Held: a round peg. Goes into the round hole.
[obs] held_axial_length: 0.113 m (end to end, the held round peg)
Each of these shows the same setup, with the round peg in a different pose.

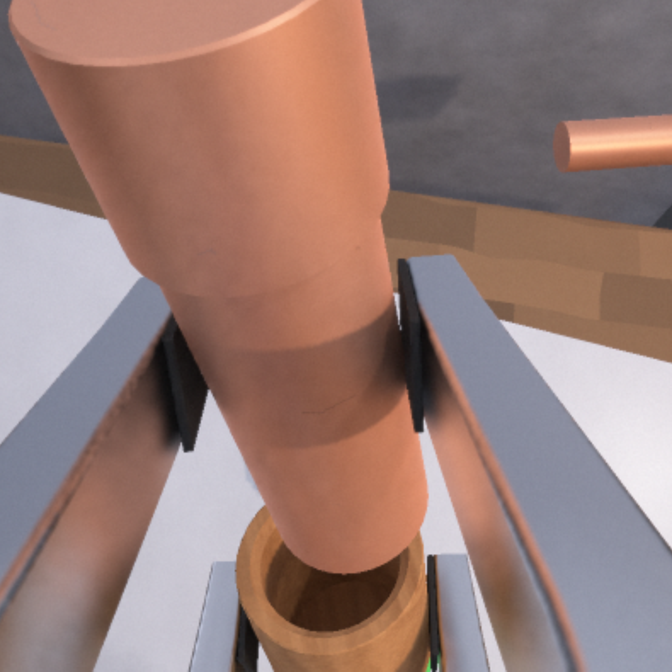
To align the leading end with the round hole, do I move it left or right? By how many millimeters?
Left, 7.4 mm
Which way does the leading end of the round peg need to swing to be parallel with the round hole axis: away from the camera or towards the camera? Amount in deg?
Towards, 1 degree
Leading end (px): (351, 498)

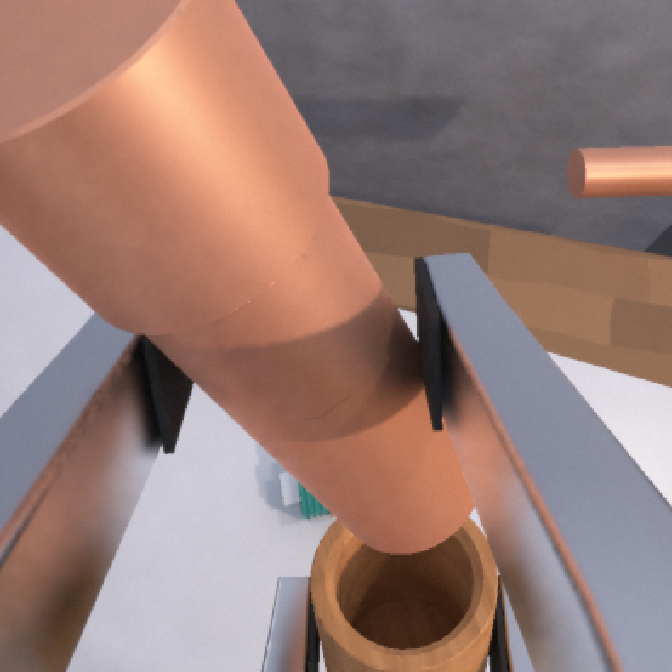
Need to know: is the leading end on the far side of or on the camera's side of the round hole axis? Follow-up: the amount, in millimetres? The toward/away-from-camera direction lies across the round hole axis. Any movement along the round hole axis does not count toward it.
Far side, 5.6 mm
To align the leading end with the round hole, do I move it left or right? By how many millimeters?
Left, 1.4 mm
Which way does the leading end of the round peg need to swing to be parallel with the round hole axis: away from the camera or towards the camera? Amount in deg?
Towards, 7 degrees
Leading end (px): (409, 477)

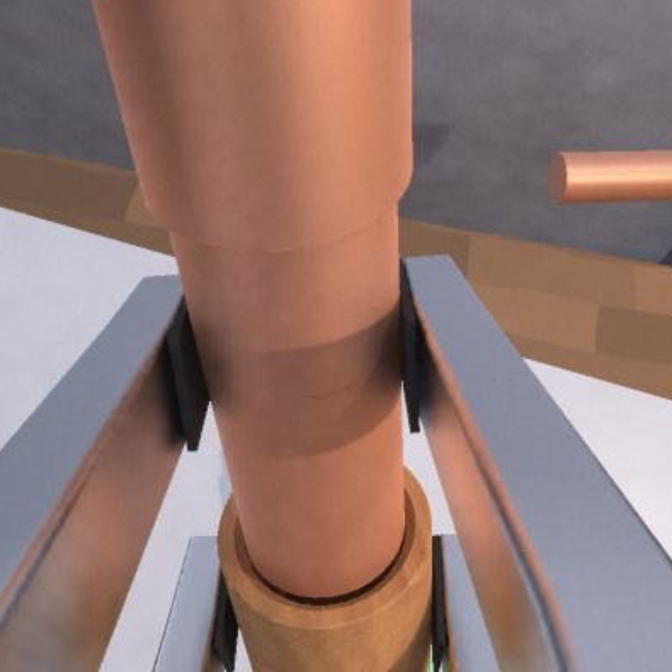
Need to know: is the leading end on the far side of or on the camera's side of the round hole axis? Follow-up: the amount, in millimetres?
Far side, 0.1 mm
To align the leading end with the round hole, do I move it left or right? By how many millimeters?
0.0 mm
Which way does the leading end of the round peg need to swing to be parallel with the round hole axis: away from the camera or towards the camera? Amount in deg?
Away, 1 degree
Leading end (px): (325, 522)

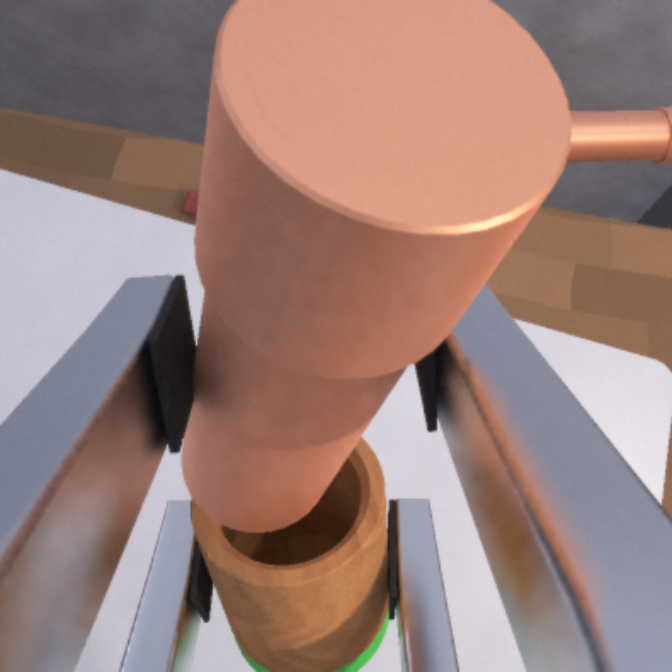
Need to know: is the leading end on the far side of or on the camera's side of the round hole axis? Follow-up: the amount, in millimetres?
Far side, 3.5 mm
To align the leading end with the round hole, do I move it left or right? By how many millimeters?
Right, 4.6 mm
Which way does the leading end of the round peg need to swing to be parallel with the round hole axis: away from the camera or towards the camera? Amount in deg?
Towards, 18 degrees
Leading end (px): (258, 456)
